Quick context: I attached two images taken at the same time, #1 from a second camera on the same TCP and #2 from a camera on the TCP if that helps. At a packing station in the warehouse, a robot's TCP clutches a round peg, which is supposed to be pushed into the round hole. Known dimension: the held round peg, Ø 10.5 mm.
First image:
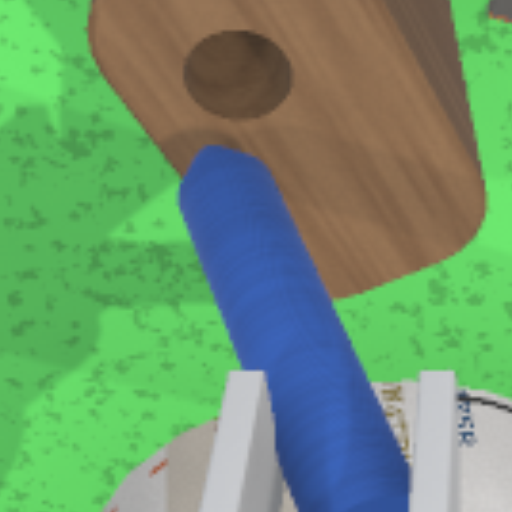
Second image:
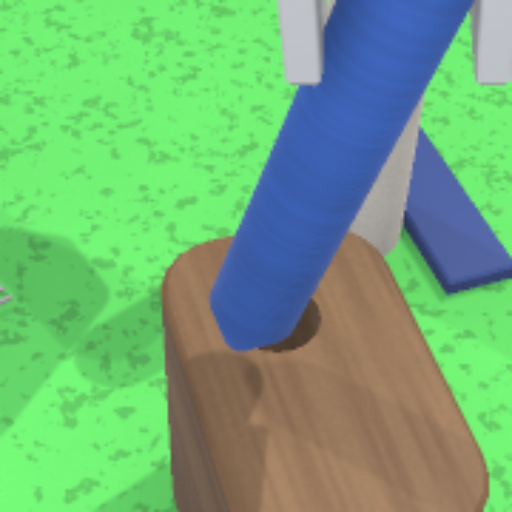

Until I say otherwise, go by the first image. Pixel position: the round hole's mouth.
(238, 76)
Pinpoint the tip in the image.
(211, 158)
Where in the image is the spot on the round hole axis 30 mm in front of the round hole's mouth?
(237, 259)
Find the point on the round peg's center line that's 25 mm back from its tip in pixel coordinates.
(274, 304)
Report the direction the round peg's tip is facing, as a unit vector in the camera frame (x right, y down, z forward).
[-0.40, -0.66, 0.64]
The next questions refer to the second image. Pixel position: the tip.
(238, 338)
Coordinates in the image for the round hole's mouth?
(275, 316)
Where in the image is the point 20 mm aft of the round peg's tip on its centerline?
(292, 229)
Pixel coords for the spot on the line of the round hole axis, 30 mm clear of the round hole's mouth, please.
(289, 132)
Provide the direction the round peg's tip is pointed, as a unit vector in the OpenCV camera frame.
[-0.40, 0.56, 0.73]
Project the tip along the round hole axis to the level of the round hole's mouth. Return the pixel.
(238, 360)
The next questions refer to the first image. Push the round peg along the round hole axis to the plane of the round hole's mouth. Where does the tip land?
(212, 135)
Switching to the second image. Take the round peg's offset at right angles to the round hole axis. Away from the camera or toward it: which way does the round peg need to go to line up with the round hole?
away
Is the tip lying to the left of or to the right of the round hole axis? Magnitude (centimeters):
0.43 cm left
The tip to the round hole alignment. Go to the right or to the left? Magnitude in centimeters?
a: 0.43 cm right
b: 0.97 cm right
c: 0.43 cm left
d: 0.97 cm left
a
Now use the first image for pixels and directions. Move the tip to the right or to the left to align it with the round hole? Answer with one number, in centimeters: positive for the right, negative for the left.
0.27
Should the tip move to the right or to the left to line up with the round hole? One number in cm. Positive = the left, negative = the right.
-0.27
